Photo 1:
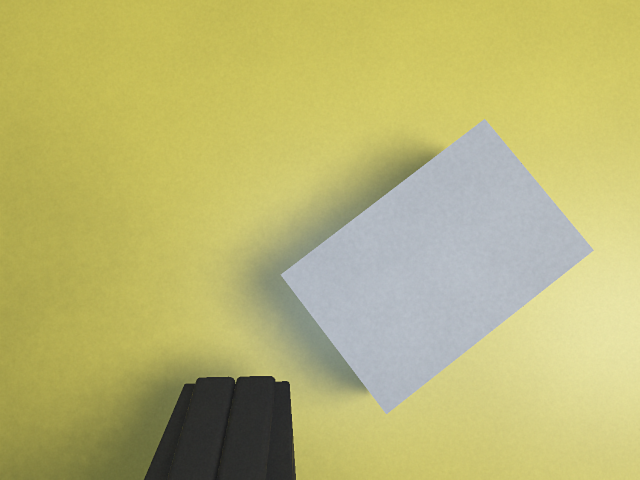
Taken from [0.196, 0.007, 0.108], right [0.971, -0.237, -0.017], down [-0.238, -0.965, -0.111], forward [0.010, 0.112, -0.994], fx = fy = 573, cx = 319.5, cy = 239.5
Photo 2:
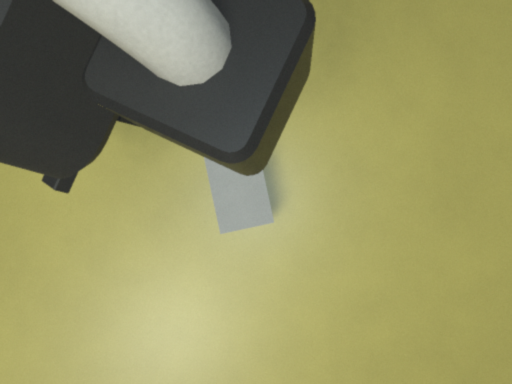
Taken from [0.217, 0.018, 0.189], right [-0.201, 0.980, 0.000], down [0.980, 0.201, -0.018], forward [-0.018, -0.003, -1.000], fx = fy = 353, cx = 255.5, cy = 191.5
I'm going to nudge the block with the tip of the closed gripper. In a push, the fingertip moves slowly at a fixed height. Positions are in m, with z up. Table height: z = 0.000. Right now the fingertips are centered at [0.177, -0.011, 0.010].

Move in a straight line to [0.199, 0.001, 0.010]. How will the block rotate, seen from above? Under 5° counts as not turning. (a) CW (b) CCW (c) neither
c

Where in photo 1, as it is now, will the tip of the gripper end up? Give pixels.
[356, 333]

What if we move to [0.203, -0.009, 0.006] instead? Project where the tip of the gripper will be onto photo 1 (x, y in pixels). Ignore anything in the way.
[391, 382]

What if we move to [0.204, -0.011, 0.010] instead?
[401, 398]
